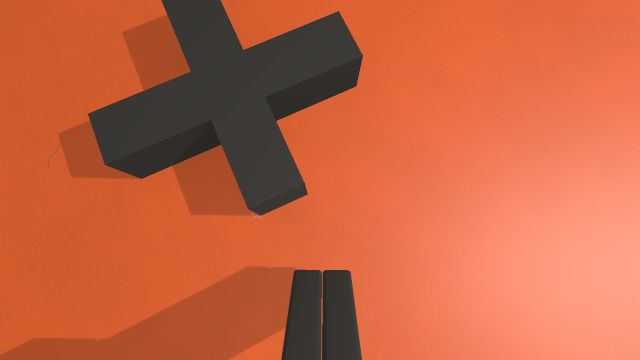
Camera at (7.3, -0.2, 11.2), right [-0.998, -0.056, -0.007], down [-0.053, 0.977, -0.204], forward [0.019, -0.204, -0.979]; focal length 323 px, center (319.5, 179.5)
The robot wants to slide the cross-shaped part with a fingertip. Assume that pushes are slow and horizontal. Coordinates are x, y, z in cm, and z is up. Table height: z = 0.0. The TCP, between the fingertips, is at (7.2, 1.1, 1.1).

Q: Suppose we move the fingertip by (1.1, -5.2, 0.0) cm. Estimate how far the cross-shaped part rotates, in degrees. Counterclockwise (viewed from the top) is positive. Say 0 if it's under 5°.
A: 18

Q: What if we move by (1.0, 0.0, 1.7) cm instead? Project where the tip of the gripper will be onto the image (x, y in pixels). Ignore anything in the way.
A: (280, 297)
